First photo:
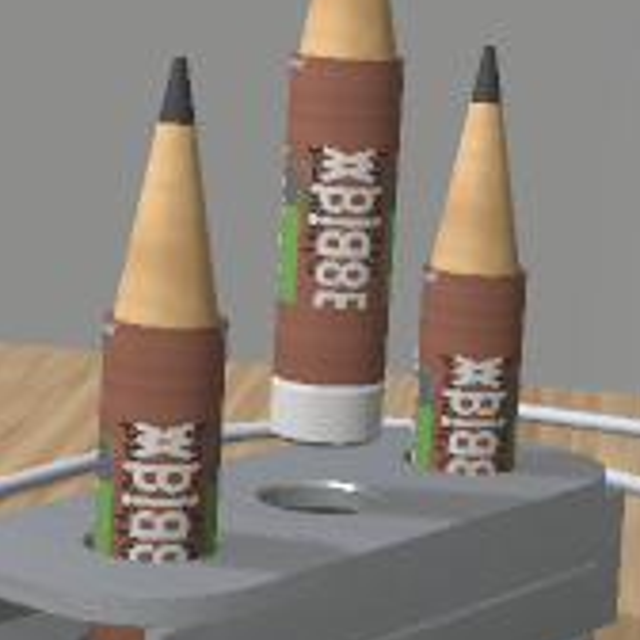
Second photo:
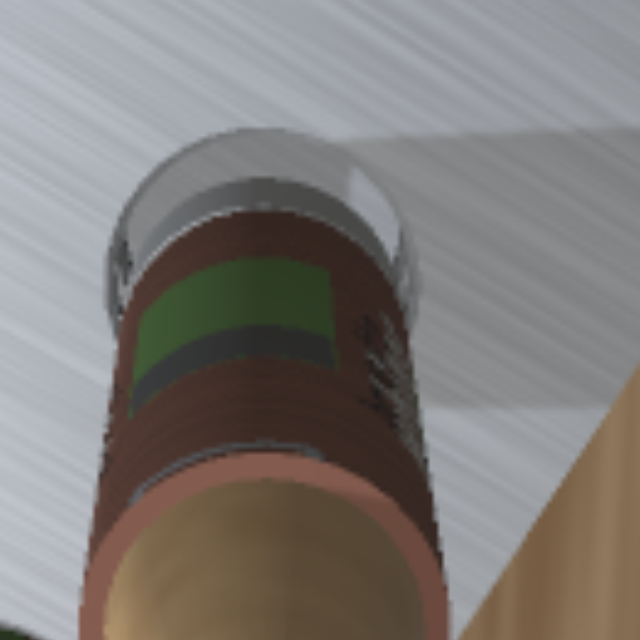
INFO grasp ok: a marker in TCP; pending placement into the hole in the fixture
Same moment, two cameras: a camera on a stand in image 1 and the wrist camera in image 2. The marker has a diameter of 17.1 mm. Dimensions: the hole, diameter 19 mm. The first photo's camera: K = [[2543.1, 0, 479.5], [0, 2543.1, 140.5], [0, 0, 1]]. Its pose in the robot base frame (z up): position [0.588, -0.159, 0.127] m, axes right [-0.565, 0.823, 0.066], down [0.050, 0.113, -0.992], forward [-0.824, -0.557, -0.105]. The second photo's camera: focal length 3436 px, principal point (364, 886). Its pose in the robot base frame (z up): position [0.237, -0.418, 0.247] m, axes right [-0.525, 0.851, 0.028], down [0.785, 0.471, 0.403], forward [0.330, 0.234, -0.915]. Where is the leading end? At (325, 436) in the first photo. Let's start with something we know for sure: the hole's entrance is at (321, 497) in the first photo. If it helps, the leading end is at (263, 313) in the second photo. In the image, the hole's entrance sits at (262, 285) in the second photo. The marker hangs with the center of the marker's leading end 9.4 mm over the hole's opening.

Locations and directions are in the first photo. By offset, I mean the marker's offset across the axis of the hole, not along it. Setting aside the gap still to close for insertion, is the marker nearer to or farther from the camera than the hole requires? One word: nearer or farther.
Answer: farther
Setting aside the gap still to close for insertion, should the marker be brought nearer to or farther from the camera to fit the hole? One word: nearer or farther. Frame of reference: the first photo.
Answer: nearer
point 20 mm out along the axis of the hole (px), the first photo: (328, 369)
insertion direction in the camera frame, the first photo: [-0.07, 0.99, 0.11]
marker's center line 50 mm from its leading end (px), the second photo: (264, 573)
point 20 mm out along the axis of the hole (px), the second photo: (263, 368)
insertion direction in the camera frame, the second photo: [-0.03, -0.40, 0.91]
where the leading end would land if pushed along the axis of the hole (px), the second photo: (263, 276)
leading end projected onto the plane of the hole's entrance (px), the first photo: (321, 496)
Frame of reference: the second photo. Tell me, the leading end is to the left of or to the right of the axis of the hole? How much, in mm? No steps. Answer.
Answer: 0.0 mm
